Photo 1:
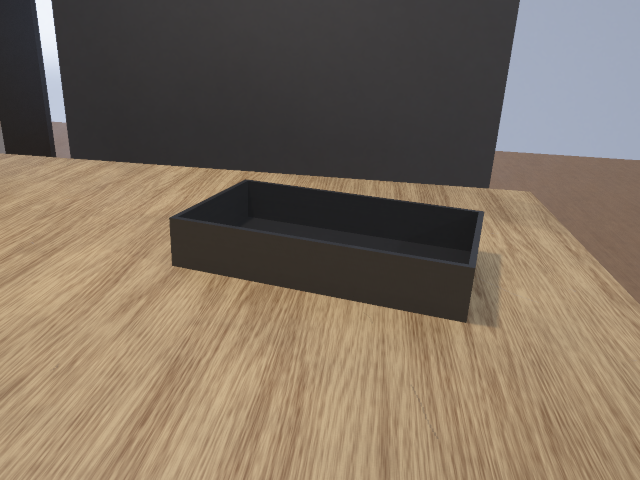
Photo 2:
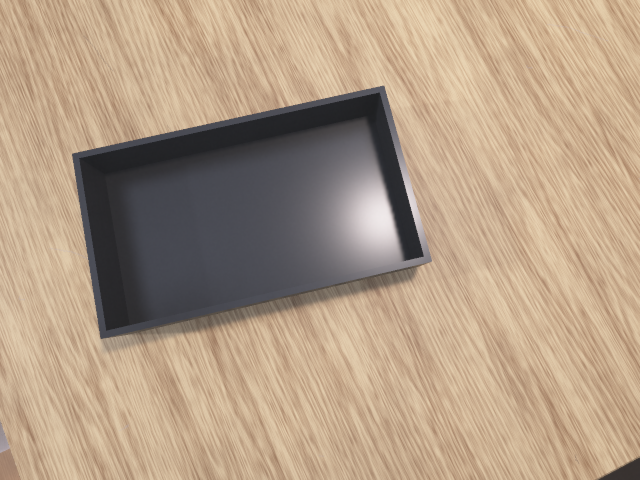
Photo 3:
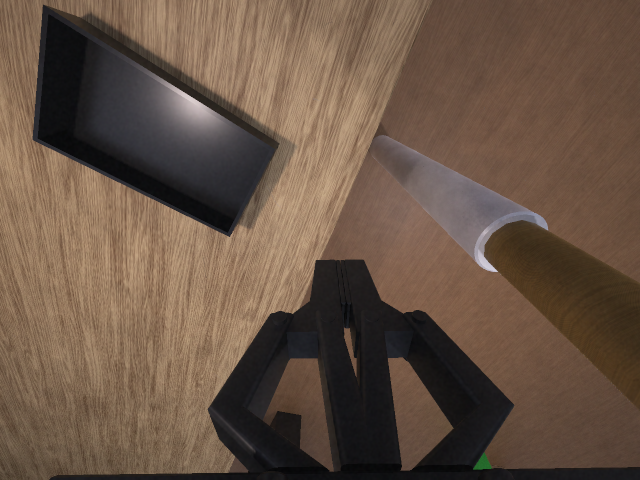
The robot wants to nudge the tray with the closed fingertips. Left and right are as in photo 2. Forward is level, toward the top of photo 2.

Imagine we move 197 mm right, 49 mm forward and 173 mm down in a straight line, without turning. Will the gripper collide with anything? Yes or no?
Yes
